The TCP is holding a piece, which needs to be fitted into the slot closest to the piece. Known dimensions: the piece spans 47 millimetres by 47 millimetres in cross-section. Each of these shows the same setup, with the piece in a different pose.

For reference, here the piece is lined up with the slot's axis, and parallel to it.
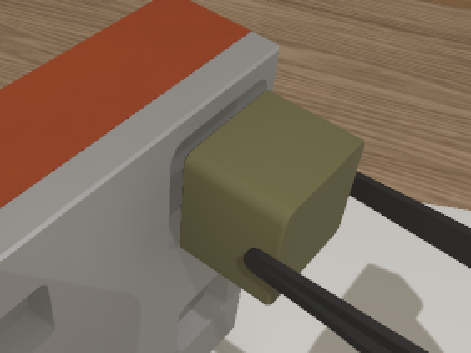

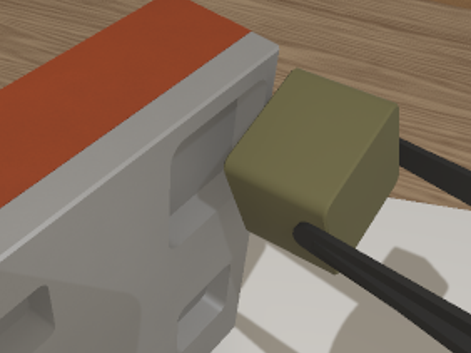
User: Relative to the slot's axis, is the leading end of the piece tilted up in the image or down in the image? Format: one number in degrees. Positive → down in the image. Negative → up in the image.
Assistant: 5

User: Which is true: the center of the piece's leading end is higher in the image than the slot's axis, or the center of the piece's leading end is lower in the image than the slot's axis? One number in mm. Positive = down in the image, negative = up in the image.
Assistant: -14

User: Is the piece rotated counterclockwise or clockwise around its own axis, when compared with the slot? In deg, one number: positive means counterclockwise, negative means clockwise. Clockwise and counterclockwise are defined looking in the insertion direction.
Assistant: 18

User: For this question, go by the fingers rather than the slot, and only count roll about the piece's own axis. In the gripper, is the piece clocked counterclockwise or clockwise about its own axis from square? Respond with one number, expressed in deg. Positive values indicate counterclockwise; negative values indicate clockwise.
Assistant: 19

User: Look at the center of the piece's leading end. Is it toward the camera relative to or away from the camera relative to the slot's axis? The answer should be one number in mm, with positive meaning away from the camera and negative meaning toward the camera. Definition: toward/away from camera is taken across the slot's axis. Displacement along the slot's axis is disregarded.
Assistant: 12

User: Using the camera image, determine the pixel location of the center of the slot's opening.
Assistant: x=217, y=165

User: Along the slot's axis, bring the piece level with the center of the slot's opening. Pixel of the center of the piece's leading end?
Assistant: x=248, y=139

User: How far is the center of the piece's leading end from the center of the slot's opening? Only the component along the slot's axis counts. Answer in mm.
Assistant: 10 mm

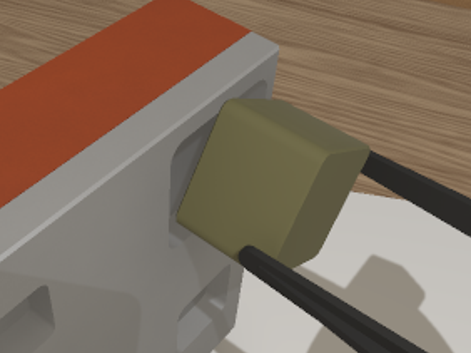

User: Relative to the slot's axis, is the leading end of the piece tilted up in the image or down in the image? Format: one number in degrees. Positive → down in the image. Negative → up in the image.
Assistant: 0

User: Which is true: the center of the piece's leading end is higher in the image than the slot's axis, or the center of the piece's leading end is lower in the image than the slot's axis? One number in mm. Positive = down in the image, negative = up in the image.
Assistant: -5

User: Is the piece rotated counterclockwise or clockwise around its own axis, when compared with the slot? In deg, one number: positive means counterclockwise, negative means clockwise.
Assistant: -32

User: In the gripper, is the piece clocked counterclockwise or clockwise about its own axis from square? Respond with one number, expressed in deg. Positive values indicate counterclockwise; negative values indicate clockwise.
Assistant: -32

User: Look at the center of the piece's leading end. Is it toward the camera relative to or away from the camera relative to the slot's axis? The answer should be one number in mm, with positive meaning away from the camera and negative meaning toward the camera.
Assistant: 6

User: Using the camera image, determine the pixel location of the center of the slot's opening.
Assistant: x=217, y=165

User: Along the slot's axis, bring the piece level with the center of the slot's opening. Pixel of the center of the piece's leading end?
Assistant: x=230, y=157

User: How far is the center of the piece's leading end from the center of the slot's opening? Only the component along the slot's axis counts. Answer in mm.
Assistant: 0 mm

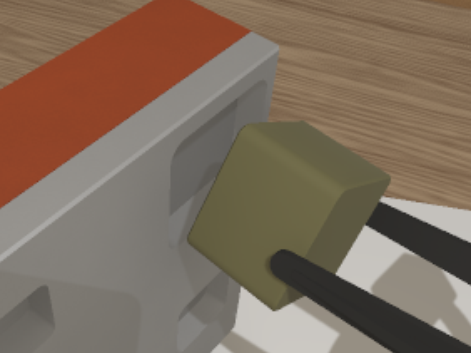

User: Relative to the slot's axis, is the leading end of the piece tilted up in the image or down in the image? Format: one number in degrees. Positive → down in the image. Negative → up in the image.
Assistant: -4

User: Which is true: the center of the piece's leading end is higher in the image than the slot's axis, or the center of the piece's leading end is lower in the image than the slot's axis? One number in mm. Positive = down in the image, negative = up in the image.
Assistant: -1

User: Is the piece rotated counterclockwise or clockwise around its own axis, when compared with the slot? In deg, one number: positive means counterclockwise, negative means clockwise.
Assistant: -30

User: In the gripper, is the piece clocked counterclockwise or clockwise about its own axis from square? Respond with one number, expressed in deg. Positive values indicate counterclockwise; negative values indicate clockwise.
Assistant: -13

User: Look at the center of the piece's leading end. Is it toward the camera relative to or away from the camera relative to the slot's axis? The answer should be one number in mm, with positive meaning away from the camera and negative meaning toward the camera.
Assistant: 5

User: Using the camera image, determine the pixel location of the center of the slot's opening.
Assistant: x=217, y=165

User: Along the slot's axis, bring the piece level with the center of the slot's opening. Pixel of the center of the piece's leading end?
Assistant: x=224, y=165

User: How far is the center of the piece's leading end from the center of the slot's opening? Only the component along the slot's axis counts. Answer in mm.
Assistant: 10 mm

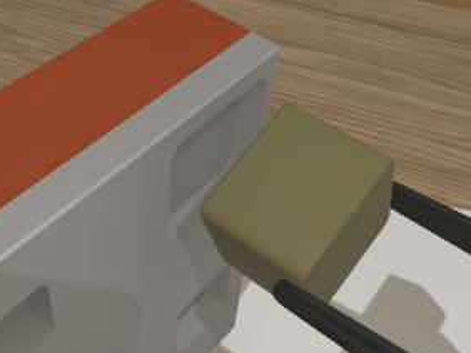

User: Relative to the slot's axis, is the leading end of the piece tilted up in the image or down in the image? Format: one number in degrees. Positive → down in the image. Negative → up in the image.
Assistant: -1

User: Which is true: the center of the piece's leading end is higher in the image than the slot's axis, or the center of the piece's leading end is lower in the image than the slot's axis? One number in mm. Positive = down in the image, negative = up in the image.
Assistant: -1

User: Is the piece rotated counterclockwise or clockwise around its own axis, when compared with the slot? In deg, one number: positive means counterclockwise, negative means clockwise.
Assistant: 23

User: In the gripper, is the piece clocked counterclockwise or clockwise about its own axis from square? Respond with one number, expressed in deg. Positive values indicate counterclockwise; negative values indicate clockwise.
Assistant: 23

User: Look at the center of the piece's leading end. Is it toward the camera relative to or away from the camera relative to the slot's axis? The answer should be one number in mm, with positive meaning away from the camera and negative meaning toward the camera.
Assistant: -3

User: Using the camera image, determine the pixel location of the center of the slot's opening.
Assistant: x=217, y=165

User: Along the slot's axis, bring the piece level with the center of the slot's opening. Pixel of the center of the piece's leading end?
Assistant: x=215, y=162

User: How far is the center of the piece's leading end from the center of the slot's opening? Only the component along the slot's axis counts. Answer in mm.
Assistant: 17 mm

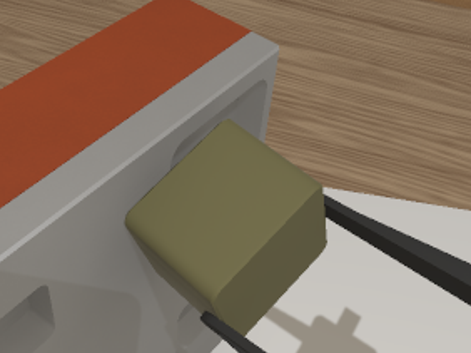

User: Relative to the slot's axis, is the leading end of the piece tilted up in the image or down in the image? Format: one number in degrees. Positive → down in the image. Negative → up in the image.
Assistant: -6

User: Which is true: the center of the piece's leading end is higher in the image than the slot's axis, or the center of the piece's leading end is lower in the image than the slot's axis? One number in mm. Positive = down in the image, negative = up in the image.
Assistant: 14

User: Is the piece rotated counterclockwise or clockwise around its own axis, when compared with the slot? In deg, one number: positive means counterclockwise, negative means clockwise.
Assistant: 20

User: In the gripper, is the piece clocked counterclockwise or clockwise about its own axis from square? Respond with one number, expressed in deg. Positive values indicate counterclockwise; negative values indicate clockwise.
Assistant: 0

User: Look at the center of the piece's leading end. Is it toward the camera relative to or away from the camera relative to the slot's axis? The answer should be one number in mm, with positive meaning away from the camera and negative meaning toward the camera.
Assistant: -12

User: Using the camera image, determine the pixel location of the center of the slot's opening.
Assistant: x=217, y=165

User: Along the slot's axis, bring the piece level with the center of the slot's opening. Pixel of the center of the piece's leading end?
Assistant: x=183, y=194

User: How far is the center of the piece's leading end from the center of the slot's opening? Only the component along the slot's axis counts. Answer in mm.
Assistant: 3 mm

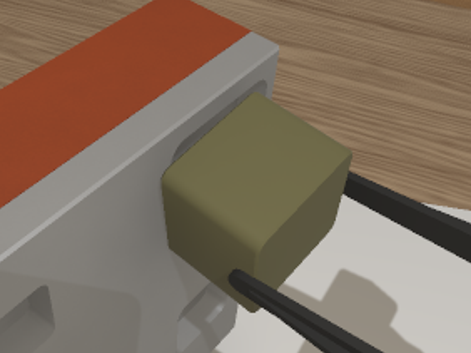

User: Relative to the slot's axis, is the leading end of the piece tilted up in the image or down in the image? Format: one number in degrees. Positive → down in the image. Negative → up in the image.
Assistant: -4

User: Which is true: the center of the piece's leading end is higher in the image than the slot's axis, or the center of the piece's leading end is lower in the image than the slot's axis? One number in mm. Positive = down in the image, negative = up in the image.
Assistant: 3

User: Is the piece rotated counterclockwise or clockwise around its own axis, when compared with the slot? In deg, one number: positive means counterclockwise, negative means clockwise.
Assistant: 9

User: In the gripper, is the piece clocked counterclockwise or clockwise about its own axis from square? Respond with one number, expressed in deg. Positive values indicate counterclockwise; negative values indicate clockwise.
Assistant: 0

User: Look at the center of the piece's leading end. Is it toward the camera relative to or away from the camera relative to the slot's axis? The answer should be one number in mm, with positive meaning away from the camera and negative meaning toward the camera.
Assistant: -7

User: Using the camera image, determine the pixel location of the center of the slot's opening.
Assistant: x=217, y=165

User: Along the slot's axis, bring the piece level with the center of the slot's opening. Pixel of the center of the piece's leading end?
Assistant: x=206, y=169

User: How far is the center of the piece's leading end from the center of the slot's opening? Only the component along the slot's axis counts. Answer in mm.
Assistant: 2 mm
